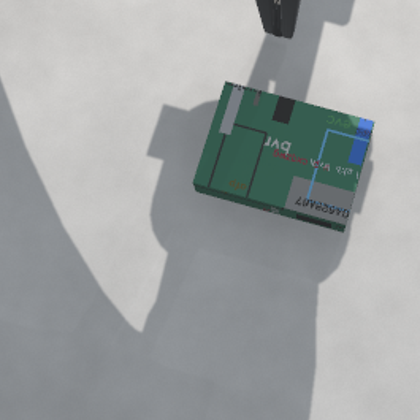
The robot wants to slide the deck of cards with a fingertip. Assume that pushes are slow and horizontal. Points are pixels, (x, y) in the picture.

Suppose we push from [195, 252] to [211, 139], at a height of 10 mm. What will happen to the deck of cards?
It slides, and turns clockwise by about 30° (seen from above).
